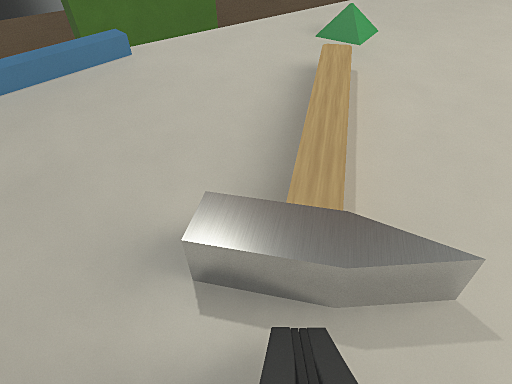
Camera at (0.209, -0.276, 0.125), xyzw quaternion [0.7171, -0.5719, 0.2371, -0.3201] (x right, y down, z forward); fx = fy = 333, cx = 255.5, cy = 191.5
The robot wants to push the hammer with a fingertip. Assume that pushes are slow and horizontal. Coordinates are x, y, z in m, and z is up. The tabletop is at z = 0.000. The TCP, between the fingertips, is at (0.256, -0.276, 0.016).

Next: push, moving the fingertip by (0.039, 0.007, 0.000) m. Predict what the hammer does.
It slides along with almost no turn.

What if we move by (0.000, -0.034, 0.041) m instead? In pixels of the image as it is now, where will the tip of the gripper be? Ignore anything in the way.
(464, 298)

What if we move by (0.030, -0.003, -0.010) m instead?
(314, 280)

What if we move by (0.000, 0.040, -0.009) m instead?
(187, 328)
